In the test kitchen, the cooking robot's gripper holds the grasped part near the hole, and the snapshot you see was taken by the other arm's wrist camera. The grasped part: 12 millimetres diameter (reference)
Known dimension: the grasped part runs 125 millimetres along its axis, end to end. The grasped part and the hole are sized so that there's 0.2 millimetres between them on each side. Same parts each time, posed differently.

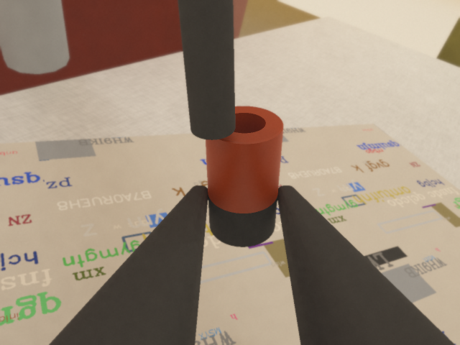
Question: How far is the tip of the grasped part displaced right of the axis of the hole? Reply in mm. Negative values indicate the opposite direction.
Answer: -8.6

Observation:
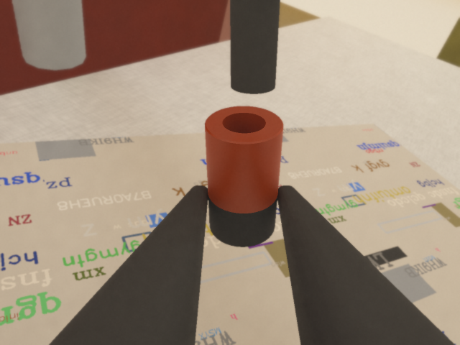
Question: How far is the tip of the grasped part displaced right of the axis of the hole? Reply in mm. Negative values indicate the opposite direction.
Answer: 2.2

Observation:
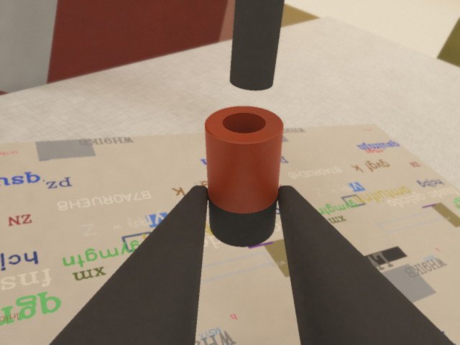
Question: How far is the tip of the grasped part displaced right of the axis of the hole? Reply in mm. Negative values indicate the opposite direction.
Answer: 1.7

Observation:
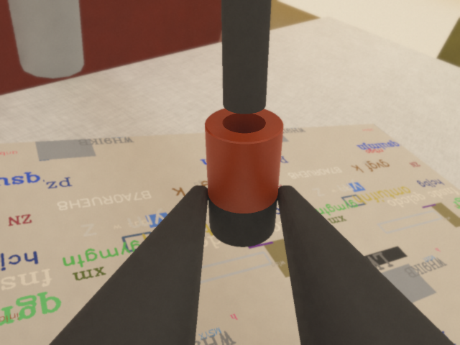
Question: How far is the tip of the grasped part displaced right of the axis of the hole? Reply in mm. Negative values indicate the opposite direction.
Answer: 0.0

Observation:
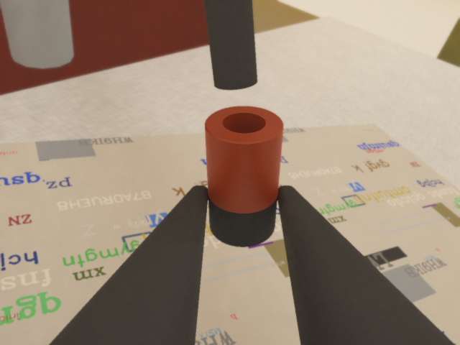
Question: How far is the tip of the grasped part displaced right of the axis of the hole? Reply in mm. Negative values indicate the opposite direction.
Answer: -2.4

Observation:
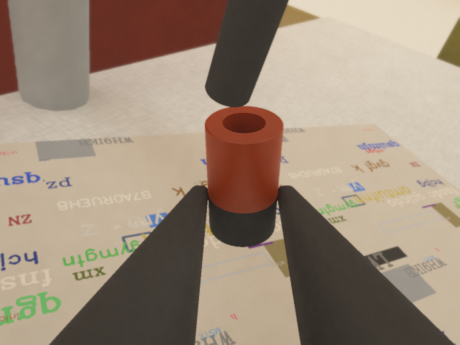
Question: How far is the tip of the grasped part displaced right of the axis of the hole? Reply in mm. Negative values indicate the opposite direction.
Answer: -4.4

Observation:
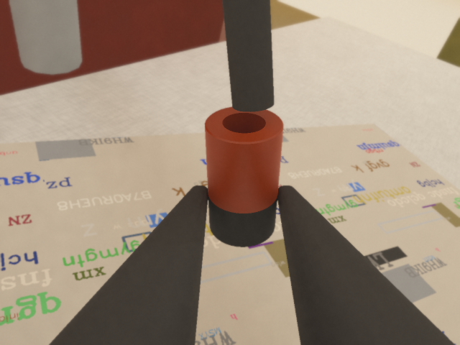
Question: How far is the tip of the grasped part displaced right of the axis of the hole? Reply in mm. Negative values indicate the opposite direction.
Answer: 2.5

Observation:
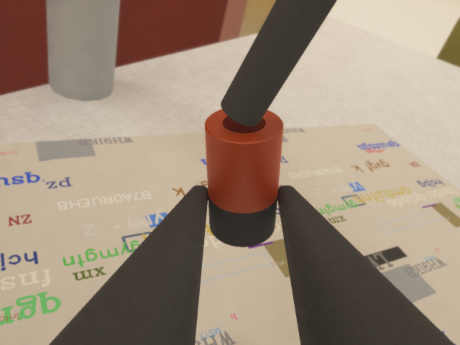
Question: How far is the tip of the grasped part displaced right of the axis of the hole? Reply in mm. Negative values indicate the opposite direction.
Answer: -1.1
